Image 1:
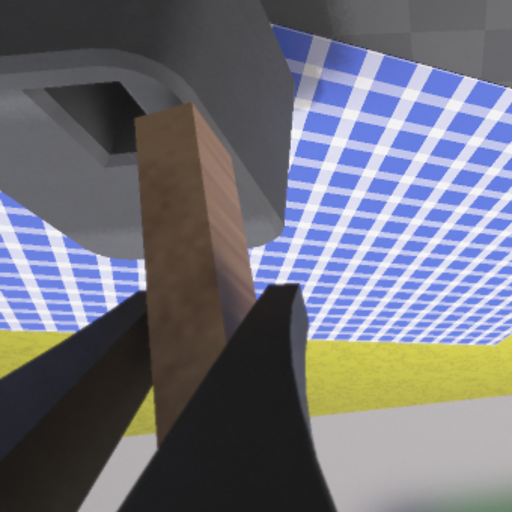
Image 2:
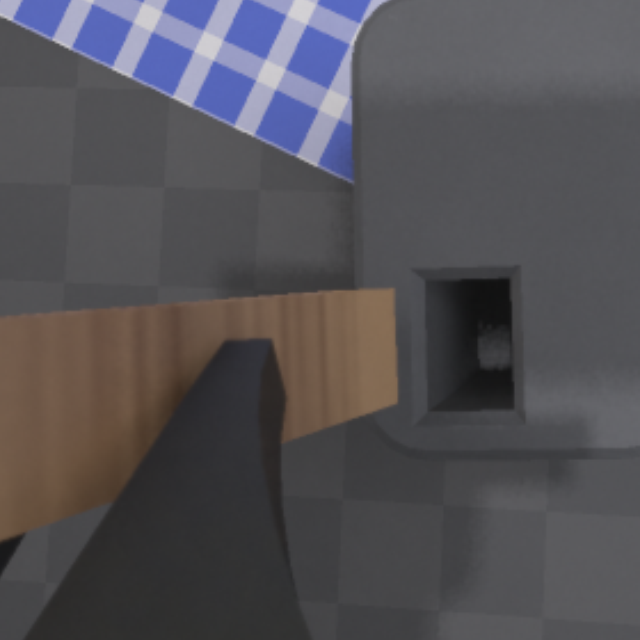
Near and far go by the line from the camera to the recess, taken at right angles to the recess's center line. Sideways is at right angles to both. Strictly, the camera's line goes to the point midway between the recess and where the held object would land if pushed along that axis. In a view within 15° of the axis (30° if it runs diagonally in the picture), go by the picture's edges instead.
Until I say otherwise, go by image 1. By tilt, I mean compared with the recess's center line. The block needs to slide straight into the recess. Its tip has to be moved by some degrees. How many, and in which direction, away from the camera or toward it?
9 degrees, toward the camera.

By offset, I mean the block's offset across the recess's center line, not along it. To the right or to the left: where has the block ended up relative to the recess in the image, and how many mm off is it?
To the right, 11 mm

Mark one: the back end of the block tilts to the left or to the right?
right
